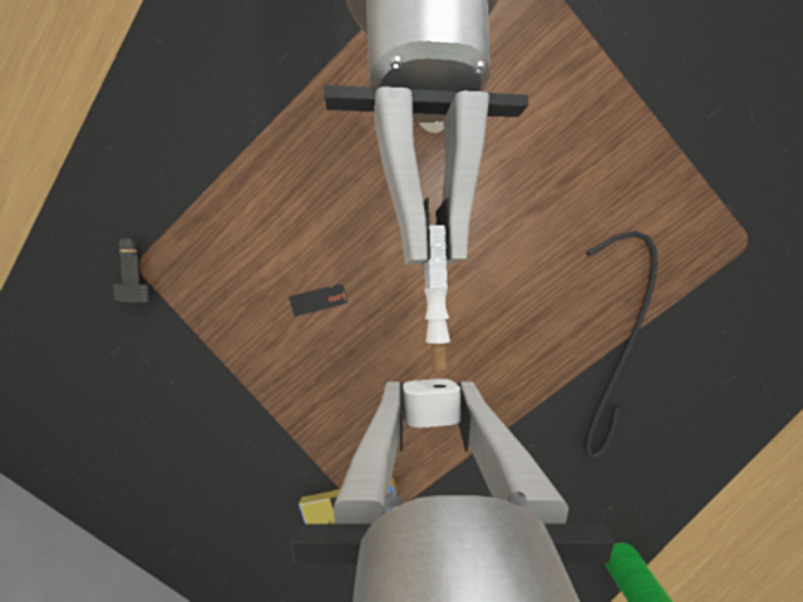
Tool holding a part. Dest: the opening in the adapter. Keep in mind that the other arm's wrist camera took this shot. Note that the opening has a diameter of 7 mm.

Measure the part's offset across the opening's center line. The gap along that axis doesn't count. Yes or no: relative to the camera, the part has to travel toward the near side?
No
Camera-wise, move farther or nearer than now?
Farther
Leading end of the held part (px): (438, 369)
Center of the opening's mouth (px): (439, 386)
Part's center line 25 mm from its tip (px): (436, 314)
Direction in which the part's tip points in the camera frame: [0.04, 1.00, 0.00]
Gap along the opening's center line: 10.9 mm
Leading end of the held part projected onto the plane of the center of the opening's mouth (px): (439, 392)
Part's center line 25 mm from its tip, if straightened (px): (436, 314)
